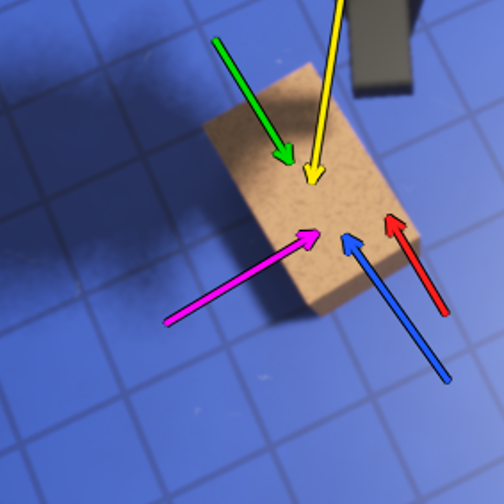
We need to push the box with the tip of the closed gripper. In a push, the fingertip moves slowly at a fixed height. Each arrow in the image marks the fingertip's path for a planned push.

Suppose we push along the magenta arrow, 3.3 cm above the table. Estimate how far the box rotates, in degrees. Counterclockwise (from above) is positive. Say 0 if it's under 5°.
22
